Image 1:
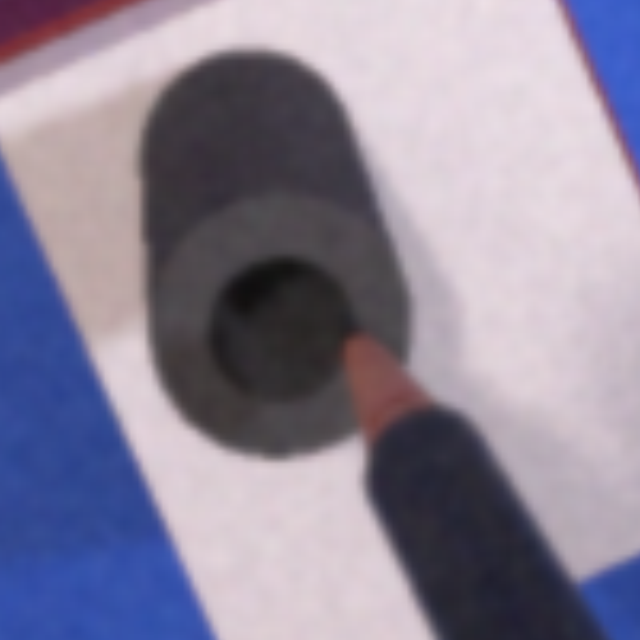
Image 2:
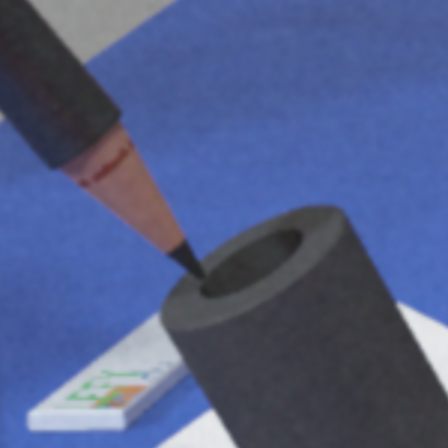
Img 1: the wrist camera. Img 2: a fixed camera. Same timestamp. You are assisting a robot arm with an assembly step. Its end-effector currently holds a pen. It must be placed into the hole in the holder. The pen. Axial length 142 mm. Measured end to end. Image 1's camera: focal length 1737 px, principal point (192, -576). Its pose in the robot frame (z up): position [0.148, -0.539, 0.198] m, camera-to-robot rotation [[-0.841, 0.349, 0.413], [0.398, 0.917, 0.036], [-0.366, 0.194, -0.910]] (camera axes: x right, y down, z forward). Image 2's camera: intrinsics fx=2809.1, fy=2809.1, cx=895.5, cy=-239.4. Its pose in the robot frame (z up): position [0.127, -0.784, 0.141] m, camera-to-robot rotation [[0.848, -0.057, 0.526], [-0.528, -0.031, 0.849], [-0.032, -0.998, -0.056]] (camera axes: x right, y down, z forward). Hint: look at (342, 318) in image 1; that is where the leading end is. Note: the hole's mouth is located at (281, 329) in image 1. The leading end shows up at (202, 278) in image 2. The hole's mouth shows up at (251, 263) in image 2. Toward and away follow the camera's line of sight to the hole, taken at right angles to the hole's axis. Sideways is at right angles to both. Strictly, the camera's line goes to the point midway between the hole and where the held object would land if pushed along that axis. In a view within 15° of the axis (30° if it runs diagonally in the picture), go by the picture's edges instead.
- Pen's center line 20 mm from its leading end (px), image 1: (415, 450)
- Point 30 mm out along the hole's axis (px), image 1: (322, 537)
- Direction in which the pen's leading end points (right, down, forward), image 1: [-0.22, -0.04, 0.97]
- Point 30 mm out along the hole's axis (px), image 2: (132, 59)
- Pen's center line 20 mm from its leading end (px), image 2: (98, 155)
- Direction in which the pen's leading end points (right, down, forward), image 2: [0.56, 0.78, 0.27]
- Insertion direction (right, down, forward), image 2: [0.41, 0.86, 0.29]
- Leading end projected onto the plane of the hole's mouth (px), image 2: (210, 290)
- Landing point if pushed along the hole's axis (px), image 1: (339, 308)
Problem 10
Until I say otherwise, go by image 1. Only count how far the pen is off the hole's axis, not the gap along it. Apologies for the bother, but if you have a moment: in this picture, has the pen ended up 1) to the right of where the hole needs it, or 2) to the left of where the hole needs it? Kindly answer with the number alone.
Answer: 1
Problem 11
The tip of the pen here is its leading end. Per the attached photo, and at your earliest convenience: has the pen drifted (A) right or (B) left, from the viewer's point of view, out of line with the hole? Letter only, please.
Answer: A
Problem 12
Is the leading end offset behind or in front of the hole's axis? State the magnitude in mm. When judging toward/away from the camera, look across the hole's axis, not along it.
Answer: In front, 0.6 mm
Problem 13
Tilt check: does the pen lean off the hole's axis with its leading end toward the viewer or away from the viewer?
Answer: Toward
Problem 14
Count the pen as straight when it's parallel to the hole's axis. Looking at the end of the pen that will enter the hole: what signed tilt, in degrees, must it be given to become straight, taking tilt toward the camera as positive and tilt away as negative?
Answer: -4°
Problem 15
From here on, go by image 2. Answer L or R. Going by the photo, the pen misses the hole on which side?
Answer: L
